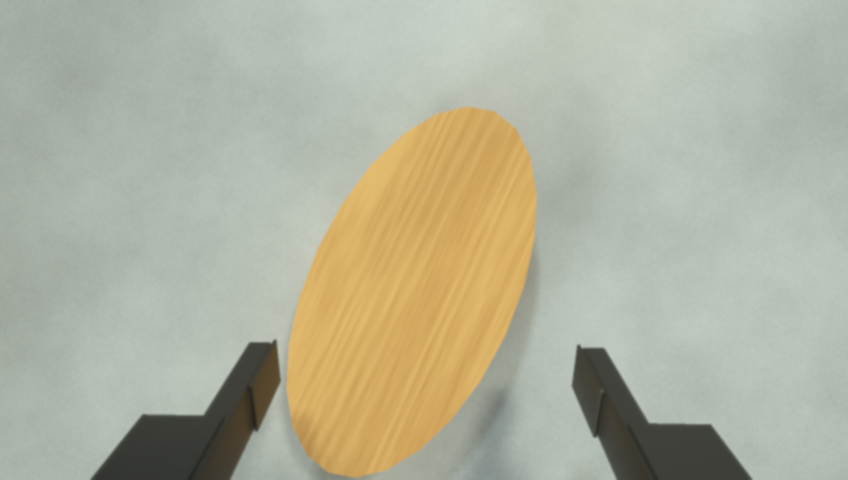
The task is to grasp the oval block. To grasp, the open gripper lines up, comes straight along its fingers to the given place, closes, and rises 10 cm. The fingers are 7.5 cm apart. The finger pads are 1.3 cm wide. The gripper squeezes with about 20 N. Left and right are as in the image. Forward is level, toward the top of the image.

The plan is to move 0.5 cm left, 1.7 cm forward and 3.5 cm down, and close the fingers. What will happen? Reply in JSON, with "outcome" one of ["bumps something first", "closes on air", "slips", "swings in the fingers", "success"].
{"outcome": "success"}

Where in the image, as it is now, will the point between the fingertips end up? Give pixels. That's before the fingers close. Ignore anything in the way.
(411, 282)
